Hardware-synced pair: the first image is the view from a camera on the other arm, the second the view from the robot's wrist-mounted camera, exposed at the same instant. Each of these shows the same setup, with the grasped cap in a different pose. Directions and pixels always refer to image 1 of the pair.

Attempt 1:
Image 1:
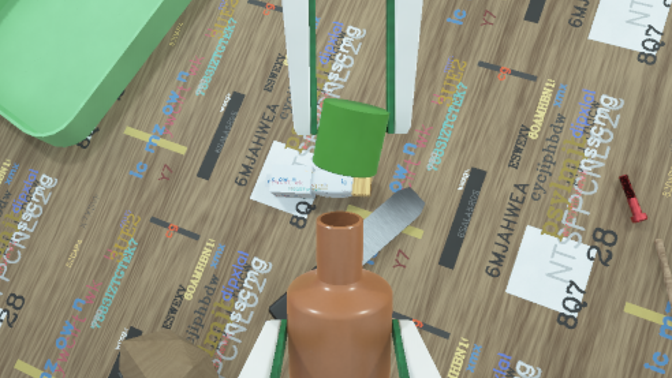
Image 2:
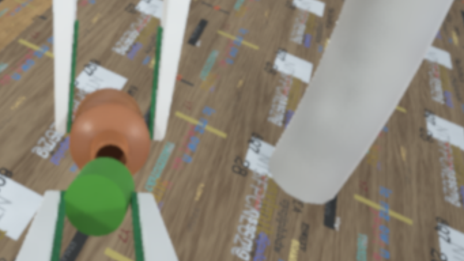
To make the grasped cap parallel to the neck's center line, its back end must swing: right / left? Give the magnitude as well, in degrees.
left, 11 degrees
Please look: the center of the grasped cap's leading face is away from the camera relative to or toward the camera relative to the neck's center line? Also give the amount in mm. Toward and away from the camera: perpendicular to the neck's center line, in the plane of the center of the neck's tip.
away, 3.7 mm
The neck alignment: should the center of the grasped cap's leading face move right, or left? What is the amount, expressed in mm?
left, 1.0 mm
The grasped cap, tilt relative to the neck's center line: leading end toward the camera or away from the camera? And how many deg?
toward, 2 degrees
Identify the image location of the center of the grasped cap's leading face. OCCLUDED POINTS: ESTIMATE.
(344, 167)
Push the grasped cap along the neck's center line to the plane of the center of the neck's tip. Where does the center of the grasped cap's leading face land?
(344, 213)

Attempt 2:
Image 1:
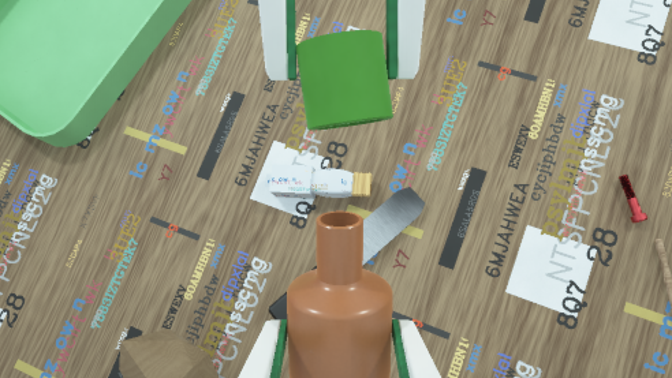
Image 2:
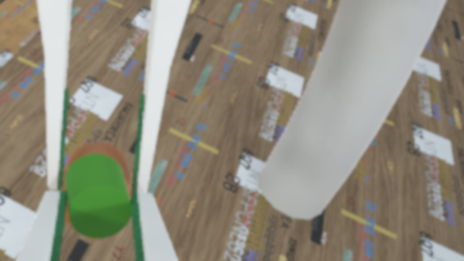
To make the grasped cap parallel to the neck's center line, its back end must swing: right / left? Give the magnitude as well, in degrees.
right, 8 degrees
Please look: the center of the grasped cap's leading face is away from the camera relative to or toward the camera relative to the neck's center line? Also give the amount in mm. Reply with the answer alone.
toward, 23.5 mm
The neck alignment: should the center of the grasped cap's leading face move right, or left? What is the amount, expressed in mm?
left, 2.1 mm
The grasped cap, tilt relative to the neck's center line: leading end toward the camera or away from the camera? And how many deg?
toward, 14 degrees
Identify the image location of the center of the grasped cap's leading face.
(350, 124)
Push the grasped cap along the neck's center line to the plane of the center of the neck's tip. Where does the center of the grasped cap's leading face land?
(349, 264)

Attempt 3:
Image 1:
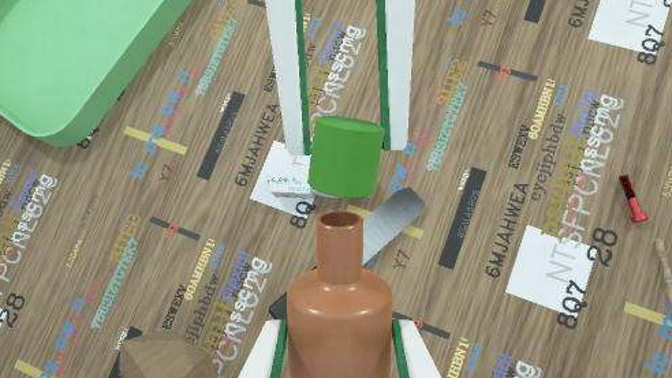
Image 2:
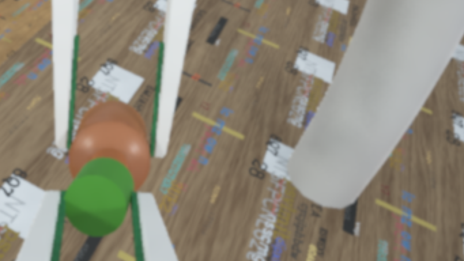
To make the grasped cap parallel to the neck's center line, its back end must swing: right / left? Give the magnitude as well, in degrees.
left, 8 degrees
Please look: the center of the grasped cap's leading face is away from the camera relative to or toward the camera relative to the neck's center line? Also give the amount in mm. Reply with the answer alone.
toward, 1.7 mm
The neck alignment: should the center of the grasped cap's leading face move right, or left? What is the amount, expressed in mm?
left, 0.3 mm
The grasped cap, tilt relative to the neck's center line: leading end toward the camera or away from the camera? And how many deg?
toward, 1 degree
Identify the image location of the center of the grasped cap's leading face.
(340, 187)
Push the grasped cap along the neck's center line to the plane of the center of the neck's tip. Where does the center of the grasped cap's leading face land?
(340, 221)

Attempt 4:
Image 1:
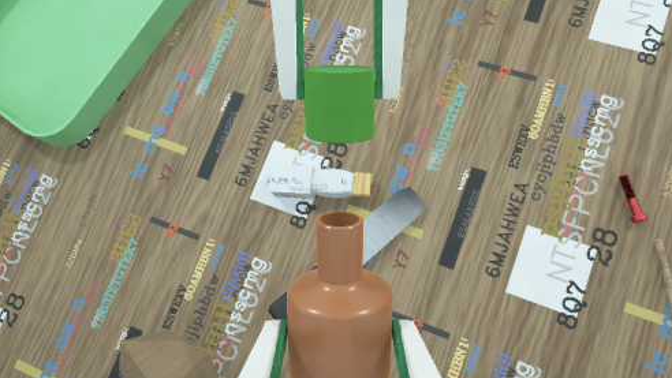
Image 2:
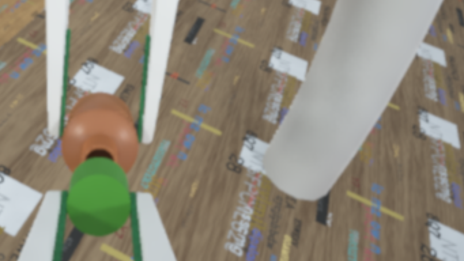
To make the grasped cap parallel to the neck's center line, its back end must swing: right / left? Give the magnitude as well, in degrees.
0 degrees
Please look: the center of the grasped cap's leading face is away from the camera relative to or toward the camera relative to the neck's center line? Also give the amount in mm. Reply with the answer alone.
0.0 mm
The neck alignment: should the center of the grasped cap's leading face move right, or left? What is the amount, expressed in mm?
0.0 mm
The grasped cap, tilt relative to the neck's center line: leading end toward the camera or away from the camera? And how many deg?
0 degrees
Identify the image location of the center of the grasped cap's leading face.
(339, 135)
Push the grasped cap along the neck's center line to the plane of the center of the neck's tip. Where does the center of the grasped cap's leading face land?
(339, 219)

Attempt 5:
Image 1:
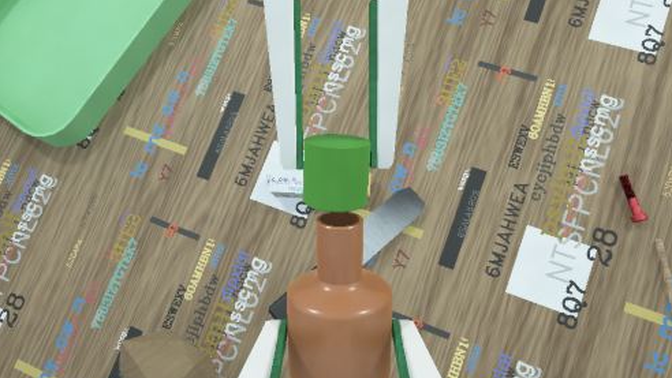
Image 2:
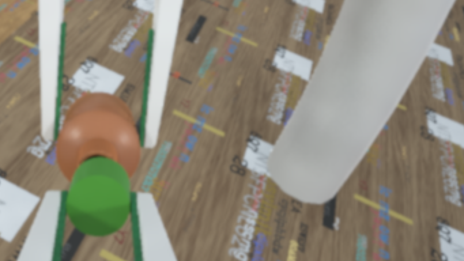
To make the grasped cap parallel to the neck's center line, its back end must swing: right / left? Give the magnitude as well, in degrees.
left, 2 degrees
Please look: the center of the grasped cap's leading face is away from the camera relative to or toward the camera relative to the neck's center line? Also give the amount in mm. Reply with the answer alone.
away, 2.6 mm
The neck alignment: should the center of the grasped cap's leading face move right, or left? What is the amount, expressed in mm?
right, 1.1 mm
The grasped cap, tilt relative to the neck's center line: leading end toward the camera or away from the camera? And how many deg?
toward, 1 degree
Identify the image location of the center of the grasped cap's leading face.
(335, 201)
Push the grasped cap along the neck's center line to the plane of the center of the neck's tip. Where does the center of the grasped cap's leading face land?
(335, 215)
